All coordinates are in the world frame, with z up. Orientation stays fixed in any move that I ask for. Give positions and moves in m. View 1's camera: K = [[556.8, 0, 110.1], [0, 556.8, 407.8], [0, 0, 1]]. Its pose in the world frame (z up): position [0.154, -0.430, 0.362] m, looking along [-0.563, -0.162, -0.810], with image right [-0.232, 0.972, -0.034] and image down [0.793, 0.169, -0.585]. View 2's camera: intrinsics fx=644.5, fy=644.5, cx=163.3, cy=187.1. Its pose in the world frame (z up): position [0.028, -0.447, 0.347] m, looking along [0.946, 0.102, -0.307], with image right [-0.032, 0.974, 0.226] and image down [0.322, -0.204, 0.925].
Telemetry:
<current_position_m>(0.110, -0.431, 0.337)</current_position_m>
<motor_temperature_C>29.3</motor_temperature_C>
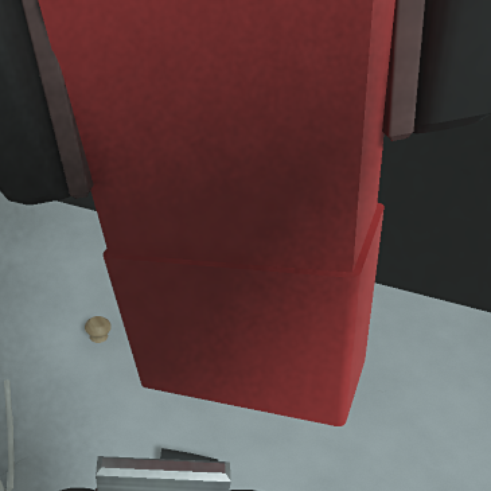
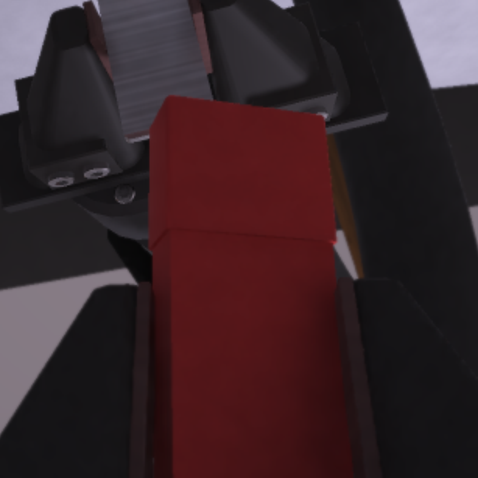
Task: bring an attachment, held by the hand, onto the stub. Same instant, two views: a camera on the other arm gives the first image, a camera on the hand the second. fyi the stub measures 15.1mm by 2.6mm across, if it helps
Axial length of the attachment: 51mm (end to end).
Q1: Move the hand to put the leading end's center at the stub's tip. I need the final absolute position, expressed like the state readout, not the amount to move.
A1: (0.121, -0.439, 0.332)
